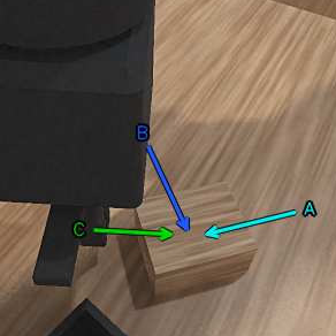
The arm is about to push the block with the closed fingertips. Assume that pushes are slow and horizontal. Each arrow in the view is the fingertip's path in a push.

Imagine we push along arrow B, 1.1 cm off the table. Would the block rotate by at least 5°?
No

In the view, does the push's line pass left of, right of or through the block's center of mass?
Through it

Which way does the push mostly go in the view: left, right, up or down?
down
